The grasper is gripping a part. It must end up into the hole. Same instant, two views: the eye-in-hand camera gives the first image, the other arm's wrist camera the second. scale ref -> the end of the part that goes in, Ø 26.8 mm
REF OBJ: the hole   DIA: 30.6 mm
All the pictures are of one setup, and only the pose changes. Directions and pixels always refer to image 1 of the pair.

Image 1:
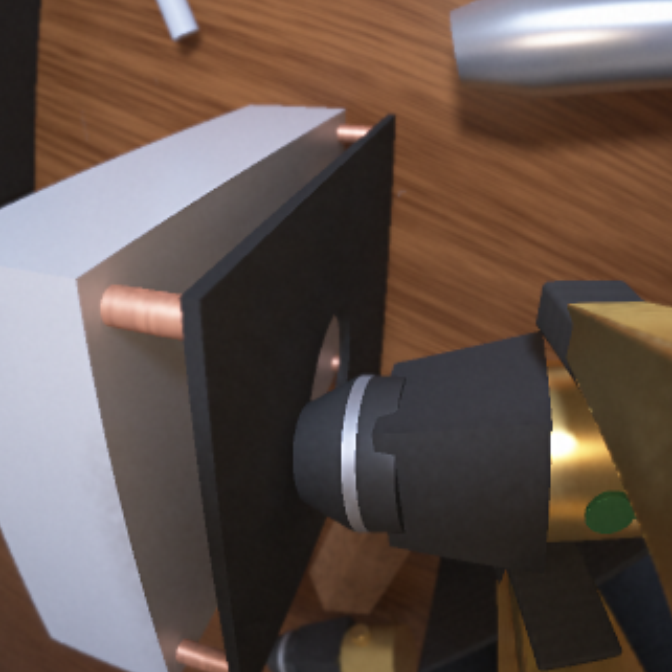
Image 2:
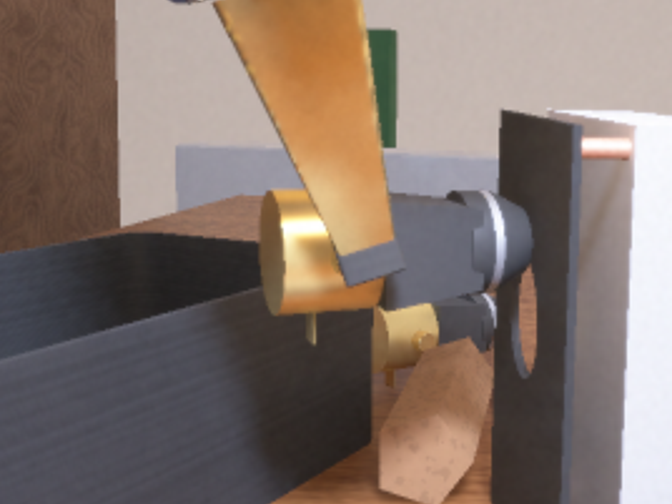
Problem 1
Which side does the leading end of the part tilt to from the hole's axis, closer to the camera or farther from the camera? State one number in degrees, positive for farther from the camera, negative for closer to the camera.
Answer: +7
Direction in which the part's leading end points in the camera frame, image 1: [-0.94, 0.07, 0.34]

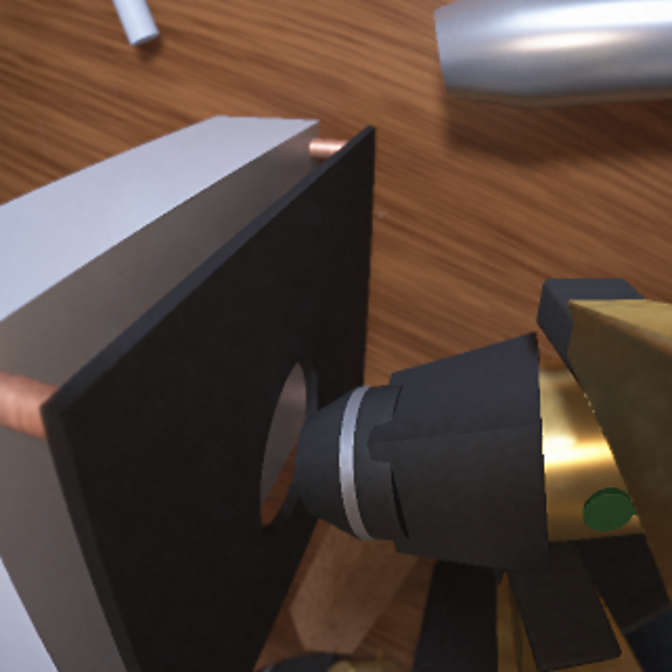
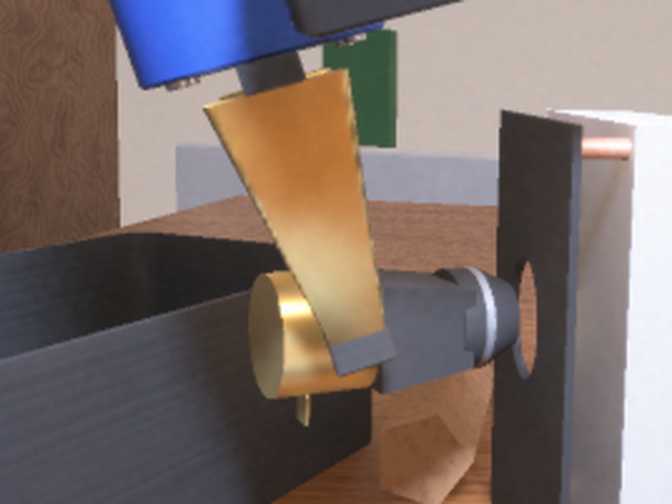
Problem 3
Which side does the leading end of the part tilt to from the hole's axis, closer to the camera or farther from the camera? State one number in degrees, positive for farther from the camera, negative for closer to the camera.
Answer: +11
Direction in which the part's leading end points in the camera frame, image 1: [-0.91, 0.14, 0.38]

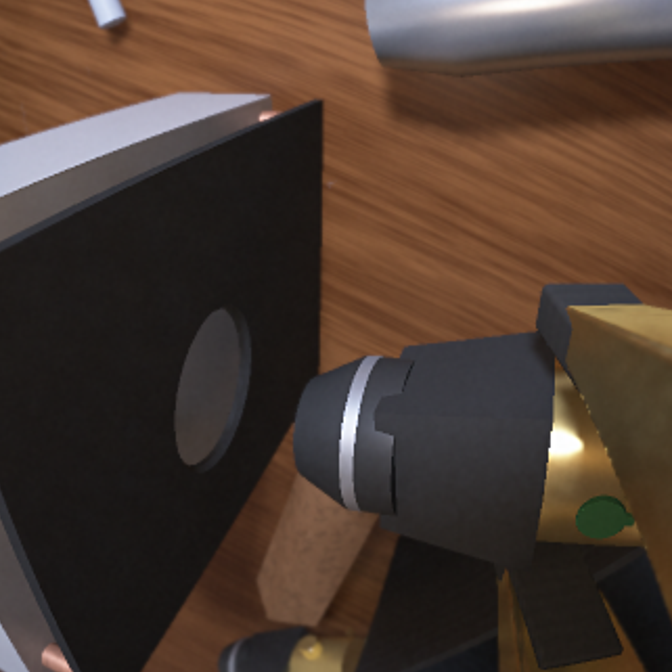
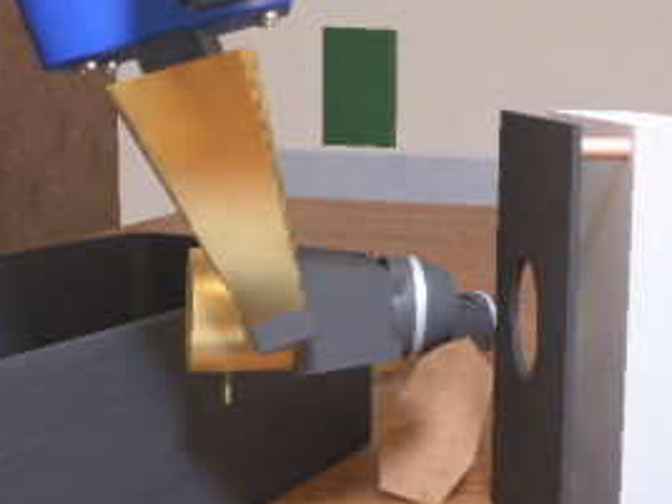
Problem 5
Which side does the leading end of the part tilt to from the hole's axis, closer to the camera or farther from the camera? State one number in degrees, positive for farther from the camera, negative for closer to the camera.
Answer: +6
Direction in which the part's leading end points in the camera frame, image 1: [-0.93, -0.03, 0.38]

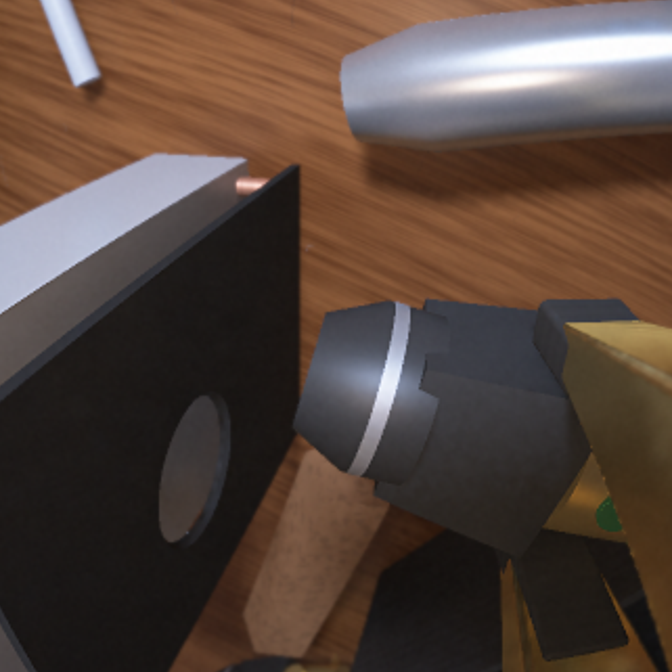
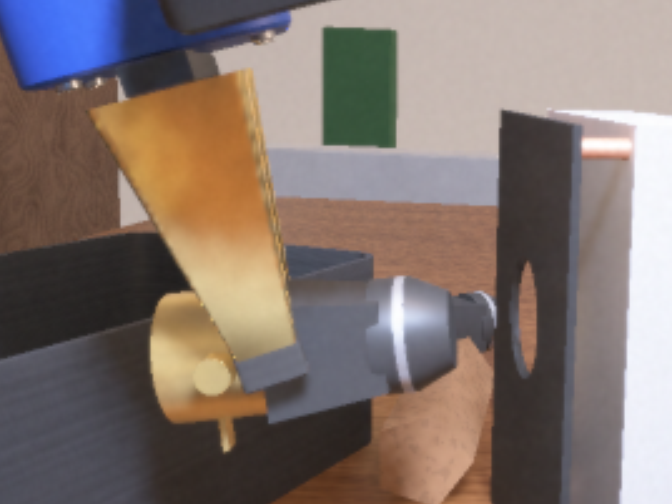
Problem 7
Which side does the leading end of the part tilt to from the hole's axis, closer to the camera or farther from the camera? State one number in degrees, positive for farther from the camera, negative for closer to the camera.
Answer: -14
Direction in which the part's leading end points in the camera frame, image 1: [-0.96, -0.27, 0.06]

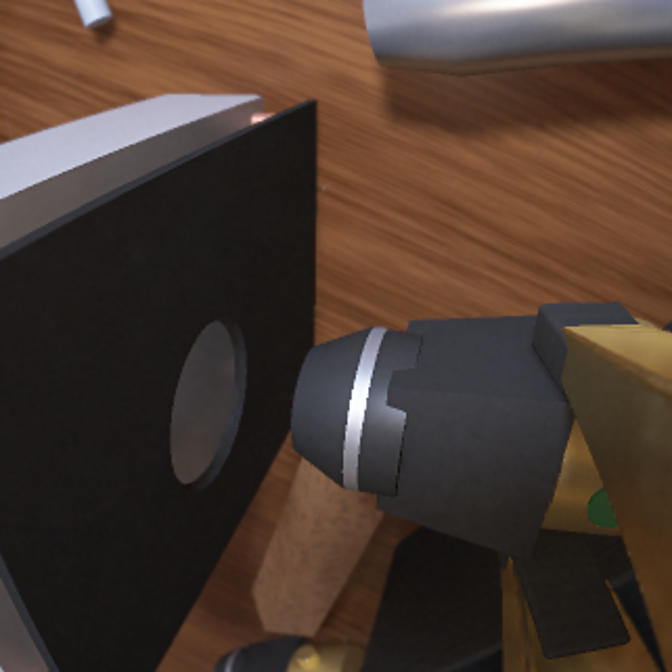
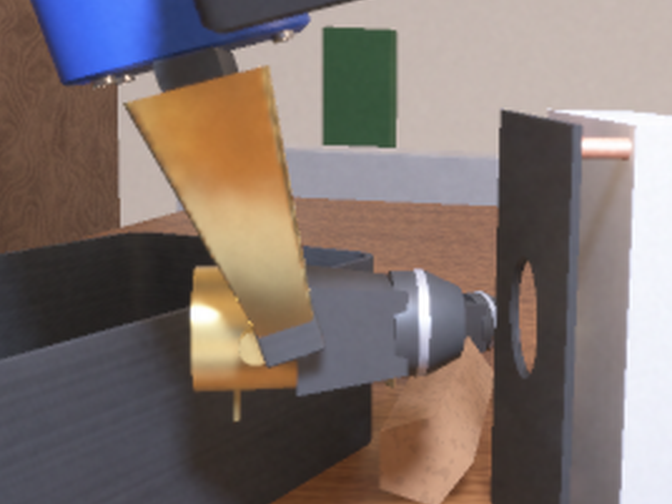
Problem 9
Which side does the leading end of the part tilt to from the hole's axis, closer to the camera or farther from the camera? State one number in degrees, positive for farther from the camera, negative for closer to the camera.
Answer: 0
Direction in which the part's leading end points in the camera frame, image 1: [-0.95, -0.12, 0.28]

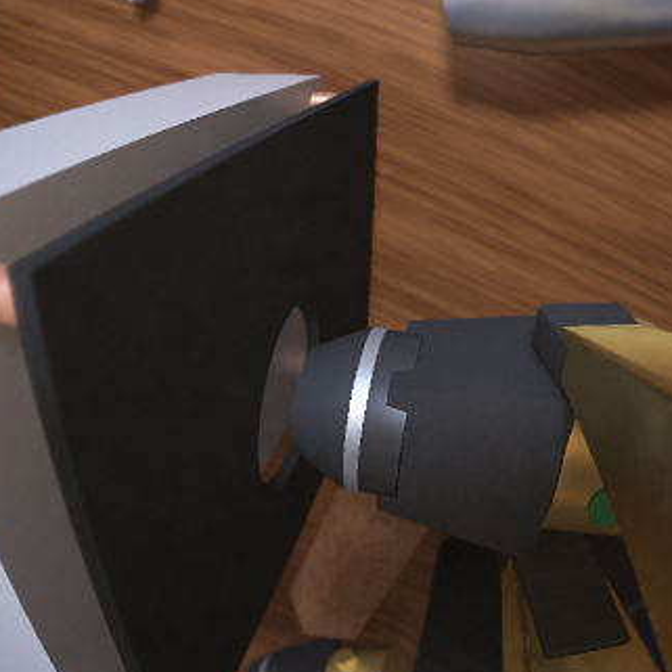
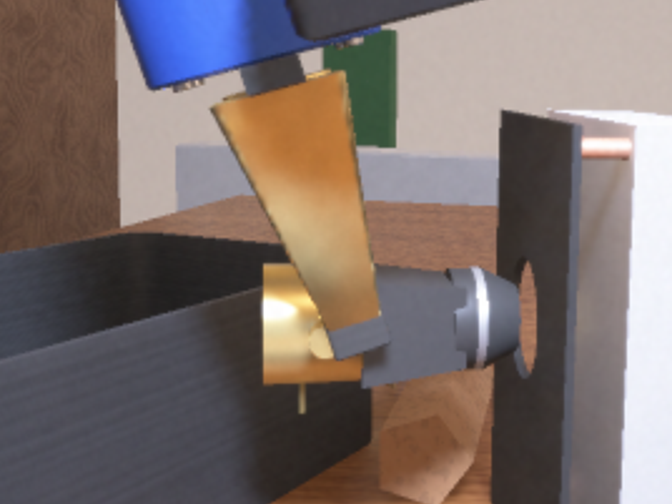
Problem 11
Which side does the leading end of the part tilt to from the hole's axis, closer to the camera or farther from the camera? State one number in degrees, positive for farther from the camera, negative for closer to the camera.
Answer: 0
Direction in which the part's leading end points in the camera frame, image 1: [-0.95, -0.12, 0.28]
